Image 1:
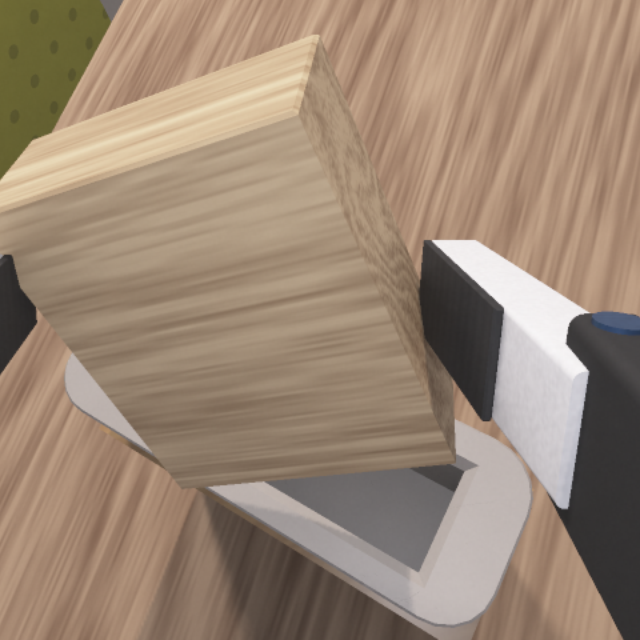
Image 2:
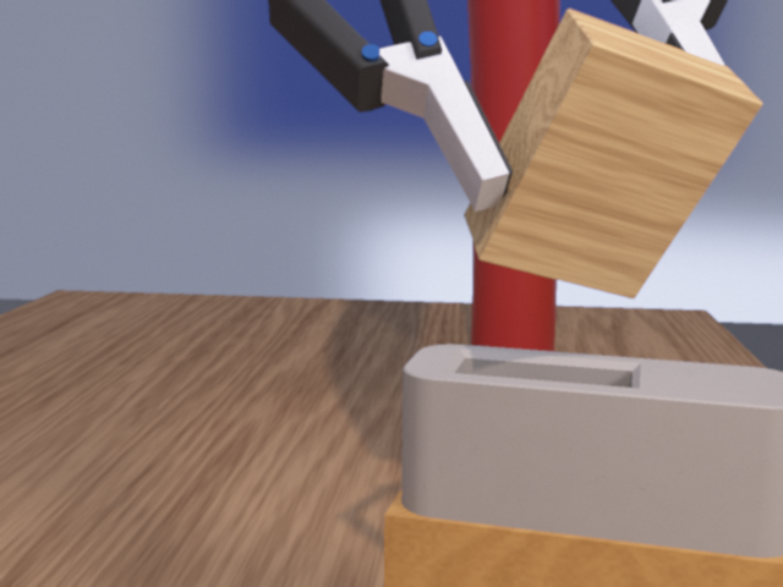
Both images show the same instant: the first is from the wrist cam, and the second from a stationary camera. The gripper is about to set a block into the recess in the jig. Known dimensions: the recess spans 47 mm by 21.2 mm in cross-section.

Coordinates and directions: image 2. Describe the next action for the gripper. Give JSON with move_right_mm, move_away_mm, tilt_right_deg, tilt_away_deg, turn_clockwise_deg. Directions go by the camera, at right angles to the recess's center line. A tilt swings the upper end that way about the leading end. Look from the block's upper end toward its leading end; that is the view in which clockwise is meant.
{"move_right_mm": 0.0, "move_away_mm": 0.2, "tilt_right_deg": -24, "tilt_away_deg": 19, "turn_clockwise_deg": 28}
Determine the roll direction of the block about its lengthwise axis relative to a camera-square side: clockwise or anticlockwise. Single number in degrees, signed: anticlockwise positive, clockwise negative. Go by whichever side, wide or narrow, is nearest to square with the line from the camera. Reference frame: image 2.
31
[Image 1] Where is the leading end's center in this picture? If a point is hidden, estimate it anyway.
(315, 426)
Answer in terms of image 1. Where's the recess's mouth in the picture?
(332, 459)
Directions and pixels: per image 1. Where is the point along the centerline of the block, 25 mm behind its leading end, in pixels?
(253, 322)
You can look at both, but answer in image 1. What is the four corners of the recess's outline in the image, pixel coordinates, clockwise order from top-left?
(259, 363), (465, 469), (418, 572), (210, 449)
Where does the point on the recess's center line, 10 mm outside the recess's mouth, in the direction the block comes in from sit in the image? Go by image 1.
(327, 450)
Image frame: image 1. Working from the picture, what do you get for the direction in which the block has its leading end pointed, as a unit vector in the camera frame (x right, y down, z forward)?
[0.43, 0.75, 0.50]
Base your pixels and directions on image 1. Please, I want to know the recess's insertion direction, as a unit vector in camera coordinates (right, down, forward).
[0.23, 0.43, 0.87]
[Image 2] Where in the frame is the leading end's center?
(548, 258)
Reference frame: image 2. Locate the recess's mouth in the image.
(543, 367)
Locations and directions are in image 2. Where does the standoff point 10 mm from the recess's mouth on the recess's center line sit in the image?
(544, 331)
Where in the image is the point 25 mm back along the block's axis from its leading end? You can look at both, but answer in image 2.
(593, 180)
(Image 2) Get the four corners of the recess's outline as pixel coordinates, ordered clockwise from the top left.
(465, 351), (633, 364), (631, 385), (450, 370)
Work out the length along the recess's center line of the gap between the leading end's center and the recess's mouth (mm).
30
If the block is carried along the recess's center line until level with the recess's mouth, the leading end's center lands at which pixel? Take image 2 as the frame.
(543, 367)
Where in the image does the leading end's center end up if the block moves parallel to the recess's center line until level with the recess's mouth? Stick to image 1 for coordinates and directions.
(332, 458)
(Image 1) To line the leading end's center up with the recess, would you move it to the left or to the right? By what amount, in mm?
0 mm
